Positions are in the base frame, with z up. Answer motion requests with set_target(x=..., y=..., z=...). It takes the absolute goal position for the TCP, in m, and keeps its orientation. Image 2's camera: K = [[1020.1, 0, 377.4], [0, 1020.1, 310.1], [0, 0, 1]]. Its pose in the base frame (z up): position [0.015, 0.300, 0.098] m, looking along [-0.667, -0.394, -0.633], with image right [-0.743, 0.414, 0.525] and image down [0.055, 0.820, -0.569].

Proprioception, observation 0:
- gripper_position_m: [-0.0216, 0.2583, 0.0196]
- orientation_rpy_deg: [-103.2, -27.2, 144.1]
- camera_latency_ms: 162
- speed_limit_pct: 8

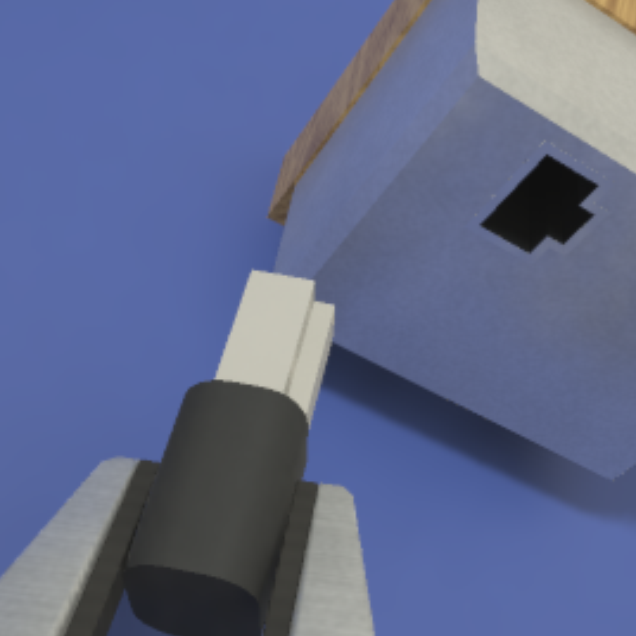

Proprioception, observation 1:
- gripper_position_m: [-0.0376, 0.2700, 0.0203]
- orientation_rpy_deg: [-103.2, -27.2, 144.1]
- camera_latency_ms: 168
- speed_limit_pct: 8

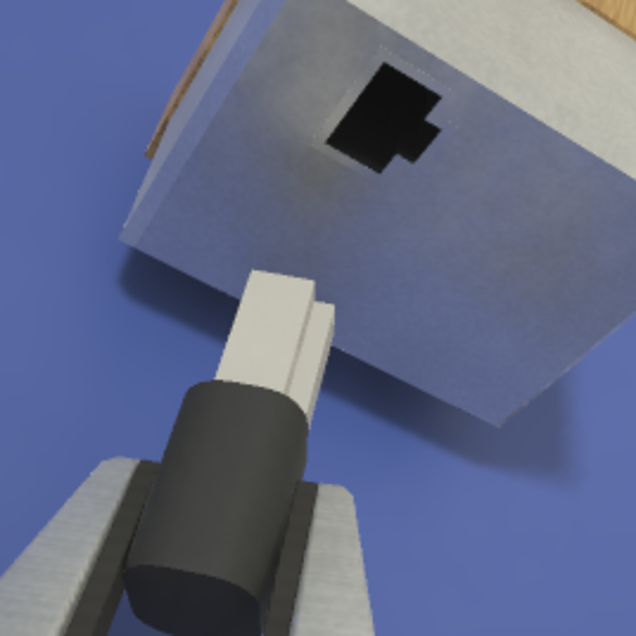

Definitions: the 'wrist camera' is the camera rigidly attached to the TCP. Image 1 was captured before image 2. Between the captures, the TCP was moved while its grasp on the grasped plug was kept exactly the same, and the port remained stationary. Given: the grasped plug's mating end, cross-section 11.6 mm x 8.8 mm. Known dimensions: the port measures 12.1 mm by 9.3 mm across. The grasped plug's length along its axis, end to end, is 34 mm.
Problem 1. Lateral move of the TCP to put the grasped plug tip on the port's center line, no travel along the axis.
set_target(x=-0.0371, y=0.2696, z=0.0388)
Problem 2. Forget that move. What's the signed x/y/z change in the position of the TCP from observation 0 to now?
[-0.0160, 0.0117, 0.0007]
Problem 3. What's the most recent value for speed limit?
8%
